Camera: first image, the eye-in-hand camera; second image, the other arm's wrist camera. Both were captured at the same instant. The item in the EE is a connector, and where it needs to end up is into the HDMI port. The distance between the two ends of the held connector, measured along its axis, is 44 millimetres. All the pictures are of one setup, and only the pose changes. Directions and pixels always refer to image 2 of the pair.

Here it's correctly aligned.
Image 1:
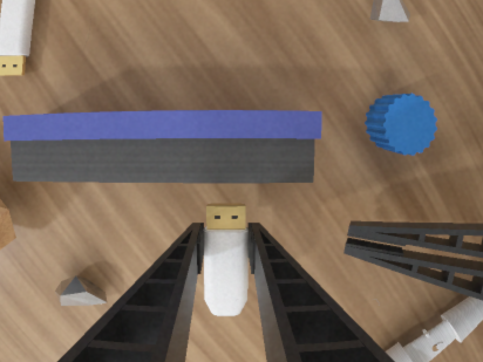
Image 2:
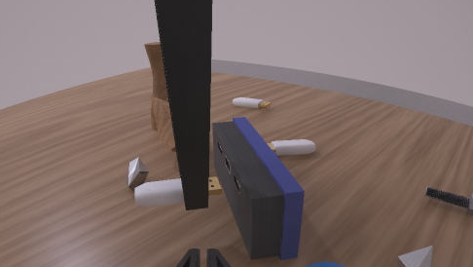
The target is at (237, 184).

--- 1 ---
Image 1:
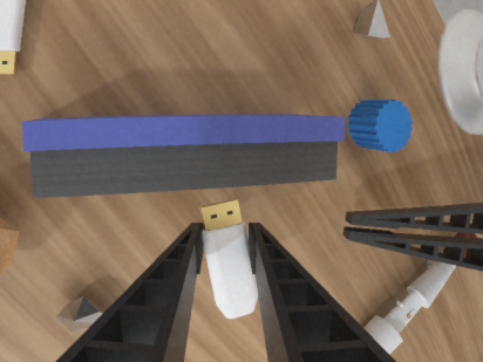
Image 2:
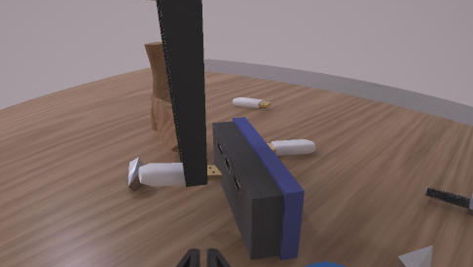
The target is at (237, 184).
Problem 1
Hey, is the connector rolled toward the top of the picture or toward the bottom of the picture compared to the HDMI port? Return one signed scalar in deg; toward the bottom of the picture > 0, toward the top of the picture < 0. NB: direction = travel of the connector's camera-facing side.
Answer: -1
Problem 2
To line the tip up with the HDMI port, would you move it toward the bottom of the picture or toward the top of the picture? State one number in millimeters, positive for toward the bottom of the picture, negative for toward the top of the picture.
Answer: 6.9
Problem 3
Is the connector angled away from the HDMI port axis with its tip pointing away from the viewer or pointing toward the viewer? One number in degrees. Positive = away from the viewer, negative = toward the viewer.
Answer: 12
